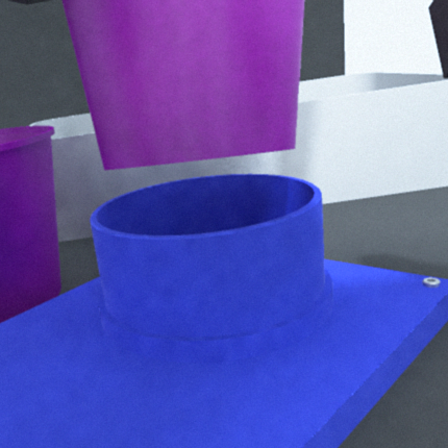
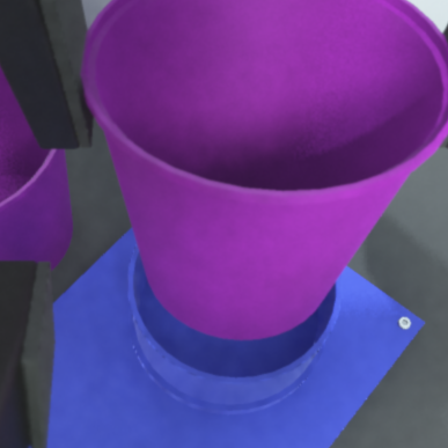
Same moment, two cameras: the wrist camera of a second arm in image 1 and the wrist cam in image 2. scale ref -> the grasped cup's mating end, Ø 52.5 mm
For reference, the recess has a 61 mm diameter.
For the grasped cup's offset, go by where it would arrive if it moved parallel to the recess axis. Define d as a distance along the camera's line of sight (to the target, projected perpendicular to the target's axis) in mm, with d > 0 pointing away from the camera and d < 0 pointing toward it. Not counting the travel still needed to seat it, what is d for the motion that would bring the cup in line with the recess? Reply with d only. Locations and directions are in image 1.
-1
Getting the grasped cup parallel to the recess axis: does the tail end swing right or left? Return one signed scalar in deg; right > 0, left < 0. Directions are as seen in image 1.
-1
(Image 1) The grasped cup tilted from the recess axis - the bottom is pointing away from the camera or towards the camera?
towards
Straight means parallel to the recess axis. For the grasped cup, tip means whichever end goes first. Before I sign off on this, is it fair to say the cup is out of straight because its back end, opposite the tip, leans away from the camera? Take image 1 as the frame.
Yes
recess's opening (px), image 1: [202, 200]
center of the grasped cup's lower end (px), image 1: [197, 159]
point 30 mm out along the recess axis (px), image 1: [190, 91]
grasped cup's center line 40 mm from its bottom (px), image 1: [183, 8]
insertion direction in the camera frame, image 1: [0.14, 0.94, 0.32]
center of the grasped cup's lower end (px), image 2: [237, 258]
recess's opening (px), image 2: [234, 279]
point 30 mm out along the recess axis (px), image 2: [244, 227]
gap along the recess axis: 0.012 m
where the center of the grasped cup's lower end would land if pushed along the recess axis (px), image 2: [234, 276]
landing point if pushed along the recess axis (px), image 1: [202, 199]
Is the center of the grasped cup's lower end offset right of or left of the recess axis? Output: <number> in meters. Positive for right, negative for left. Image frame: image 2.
0.000
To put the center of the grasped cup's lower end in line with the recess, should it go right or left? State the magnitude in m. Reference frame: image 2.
0.000 m
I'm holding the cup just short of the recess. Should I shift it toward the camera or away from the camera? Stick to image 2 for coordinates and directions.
I should shift it toward the camera.
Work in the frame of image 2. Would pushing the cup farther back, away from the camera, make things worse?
Yes
